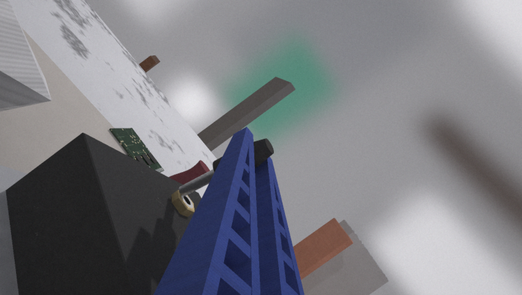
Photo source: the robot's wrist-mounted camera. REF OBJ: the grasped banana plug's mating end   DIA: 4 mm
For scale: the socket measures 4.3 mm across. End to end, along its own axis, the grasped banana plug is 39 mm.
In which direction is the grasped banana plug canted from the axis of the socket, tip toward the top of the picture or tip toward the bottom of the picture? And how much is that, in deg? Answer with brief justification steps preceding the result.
Tip at (181, 191)
30 mm back along its center line: (248, 157)
If it were straight, that would be at (246, 144)
The difference has a component of 11.3 px toward the bottom of the picture
At about 2.8 px/mm, that's 11.3 / 2.8 = 4.0 mm
Its tail end leans asin(4.0 / 30) = 8° that way, so its tip points toward the top of the picture
Answer: up, 8°
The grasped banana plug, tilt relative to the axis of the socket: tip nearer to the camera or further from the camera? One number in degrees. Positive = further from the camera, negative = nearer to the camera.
15
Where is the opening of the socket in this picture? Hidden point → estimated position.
(187, 200)
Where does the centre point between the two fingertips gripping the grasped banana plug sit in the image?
(253, 147)
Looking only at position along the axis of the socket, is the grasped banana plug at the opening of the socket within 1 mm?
yes
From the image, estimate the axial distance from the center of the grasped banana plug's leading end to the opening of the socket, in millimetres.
0.6 mm
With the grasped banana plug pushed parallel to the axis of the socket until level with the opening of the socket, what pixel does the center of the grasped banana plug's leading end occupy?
(180, 192)
